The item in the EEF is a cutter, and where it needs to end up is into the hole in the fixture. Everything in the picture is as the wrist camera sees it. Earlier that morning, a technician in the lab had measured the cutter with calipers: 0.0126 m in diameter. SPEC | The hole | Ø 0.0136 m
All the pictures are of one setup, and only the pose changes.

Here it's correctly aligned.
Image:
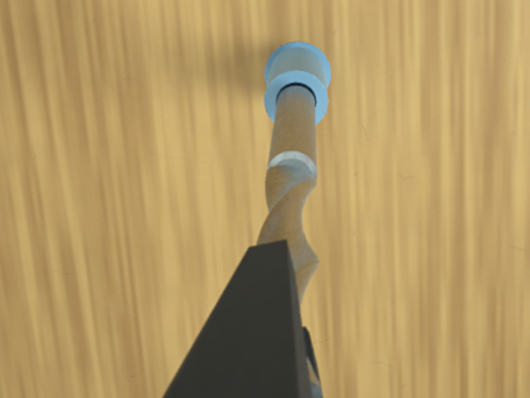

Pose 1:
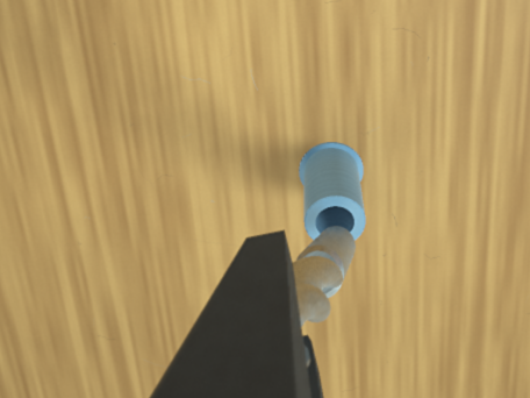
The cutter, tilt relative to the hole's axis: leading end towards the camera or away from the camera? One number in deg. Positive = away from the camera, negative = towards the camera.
33.9

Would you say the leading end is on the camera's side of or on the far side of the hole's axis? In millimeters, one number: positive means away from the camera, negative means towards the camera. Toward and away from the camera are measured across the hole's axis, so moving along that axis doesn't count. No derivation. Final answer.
0.4

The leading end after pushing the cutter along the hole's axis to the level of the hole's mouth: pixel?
(334, 223)

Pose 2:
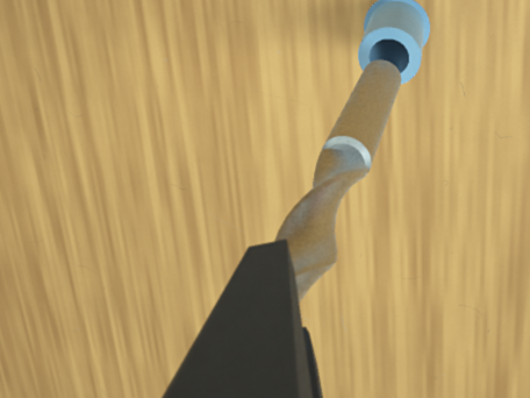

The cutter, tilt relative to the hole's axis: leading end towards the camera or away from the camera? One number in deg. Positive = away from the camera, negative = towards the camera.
0.0

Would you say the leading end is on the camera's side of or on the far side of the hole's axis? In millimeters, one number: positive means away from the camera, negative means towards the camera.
2.2

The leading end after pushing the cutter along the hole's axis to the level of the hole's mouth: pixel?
(385, 63)
